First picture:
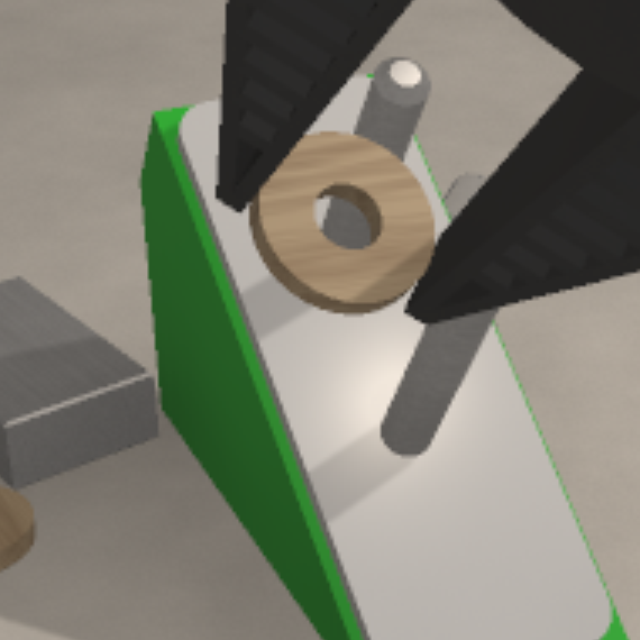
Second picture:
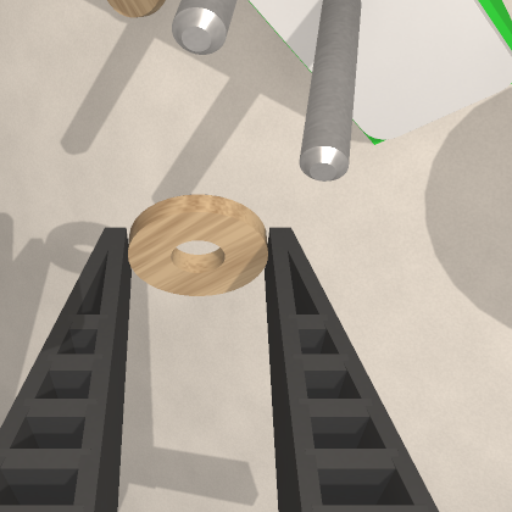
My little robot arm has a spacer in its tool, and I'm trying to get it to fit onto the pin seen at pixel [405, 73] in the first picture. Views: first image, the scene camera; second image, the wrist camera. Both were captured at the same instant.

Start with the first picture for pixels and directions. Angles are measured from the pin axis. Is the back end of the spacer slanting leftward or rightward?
It slants rightward.

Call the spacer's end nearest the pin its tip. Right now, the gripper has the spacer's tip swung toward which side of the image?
Left

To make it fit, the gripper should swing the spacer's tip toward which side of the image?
Right

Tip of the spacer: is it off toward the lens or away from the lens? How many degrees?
Away from the lens, 2°

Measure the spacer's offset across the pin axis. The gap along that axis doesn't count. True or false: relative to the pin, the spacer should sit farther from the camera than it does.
True

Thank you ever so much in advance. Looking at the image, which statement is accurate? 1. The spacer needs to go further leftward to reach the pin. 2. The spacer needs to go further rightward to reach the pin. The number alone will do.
2

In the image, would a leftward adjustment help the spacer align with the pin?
No

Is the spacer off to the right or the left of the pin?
It's off to the left.
